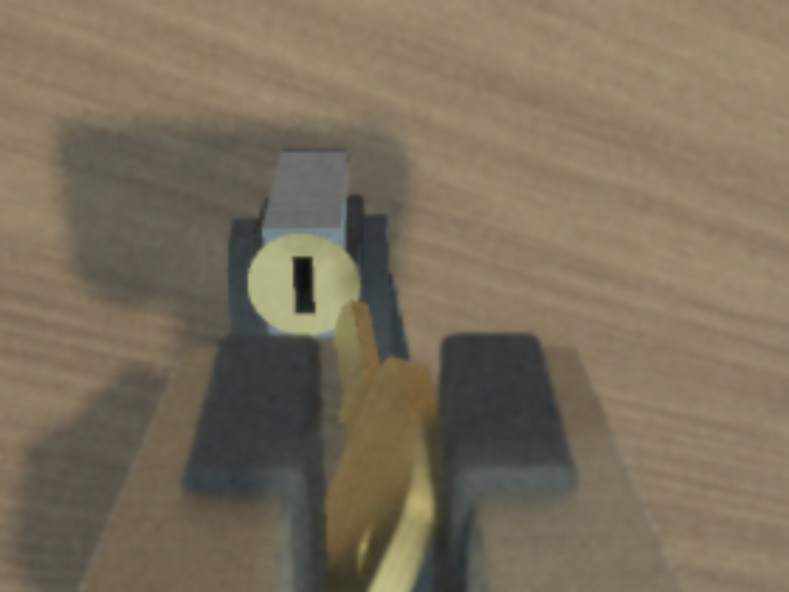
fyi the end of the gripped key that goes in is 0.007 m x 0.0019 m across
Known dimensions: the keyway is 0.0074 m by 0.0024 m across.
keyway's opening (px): (303, 285)
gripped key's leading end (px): (347, 317)
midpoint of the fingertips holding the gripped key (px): (380, 472)
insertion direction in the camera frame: [-0.01, -0.51, 0.86]
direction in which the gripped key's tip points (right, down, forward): [-0.10, -0.48, 0.87]

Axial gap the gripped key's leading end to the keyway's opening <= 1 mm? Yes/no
no
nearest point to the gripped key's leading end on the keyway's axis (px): (301, 301)
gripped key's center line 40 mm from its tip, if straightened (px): (334, 549)
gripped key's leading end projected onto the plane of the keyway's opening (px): (347, 301)

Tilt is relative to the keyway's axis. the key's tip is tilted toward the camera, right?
no

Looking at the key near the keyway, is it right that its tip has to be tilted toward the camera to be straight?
Yes

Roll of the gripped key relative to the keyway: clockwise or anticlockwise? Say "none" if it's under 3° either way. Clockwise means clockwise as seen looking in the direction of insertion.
clockwise

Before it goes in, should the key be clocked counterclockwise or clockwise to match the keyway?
counterclockwise

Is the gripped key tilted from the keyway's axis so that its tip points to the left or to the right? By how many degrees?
left, 5.2°

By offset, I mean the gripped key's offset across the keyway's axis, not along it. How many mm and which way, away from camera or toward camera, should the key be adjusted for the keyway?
1 mm toward the camera.

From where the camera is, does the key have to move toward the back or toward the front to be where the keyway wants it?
front

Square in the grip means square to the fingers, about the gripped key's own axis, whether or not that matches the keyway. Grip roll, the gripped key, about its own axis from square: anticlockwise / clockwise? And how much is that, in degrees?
clockwise, 20.3°
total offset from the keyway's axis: 5 mm
